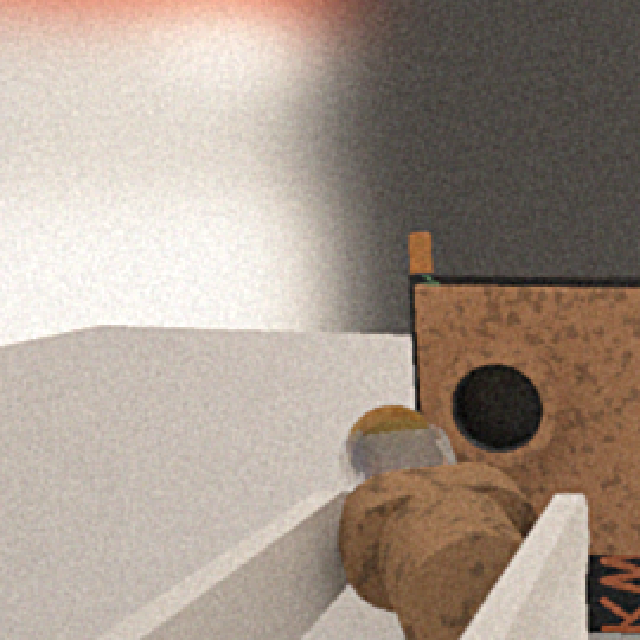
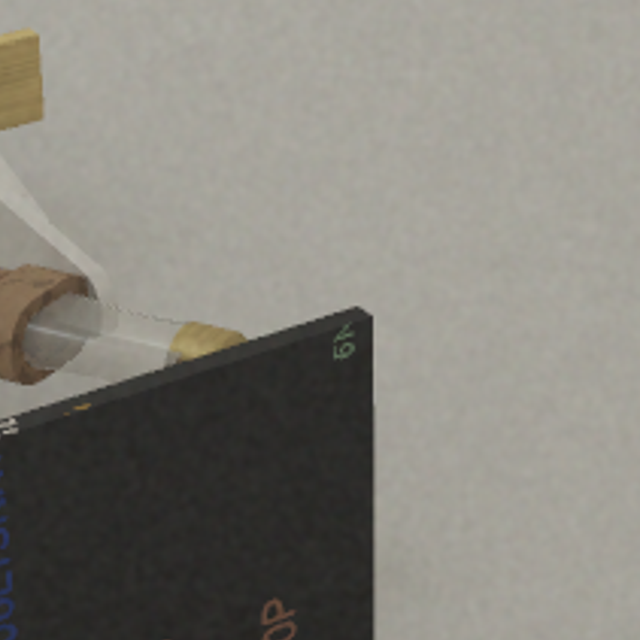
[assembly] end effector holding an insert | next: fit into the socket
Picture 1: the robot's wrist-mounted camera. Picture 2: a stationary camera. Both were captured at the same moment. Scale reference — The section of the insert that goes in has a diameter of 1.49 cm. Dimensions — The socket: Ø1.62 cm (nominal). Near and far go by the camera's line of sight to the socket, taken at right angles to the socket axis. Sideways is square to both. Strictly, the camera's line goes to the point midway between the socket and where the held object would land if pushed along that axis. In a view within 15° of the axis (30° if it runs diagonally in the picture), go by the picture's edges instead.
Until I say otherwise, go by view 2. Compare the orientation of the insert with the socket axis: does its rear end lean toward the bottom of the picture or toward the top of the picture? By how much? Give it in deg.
down, 22°
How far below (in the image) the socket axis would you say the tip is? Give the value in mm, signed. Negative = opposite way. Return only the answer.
-9.5
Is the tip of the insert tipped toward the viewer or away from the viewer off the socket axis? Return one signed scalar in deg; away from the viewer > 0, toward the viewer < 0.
16
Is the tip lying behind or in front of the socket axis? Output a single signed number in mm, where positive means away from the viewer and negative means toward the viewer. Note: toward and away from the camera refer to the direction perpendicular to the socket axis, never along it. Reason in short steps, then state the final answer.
View 2: tip at (231, 372), socket at (224, 438)
View 1: tip at (390, 444), socket at (496, 408)
Let g be the gap along the axis, d the offset away from view 2's camera, and s the offset downward in view 2
s ≈ -9.5 mm
In view 2 it looks 6.4 mm out along the axis: 0.67 g - 0.74 d - 0.01 s = 6.4
In view 1 it looks 17.4 mm out along the axis: 0.32 g + 0.94 d - 0.08 s = 17.4
Solving: g = 21.0 mm, d = 10.5 mm
So: 10.5
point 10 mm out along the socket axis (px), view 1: (484, 421)
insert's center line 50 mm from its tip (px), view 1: (446, 548)
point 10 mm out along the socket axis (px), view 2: (194, 412)
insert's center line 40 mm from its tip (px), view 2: (49, 329)
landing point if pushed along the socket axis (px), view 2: (295, 423)
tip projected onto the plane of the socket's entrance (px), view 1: (425, 416)
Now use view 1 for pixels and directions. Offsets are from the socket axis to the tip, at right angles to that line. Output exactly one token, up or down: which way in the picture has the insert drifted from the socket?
down
